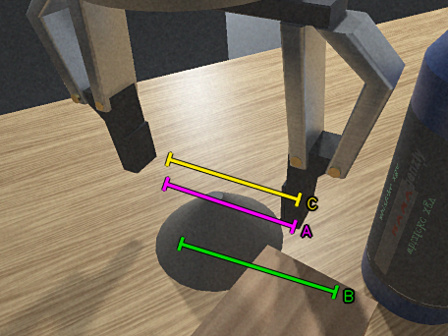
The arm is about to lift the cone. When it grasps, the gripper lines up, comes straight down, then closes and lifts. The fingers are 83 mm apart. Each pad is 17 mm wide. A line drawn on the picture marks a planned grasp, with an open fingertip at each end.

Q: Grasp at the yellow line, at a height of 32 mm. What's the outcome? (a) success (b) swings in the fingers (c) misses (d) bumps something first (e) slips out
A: c
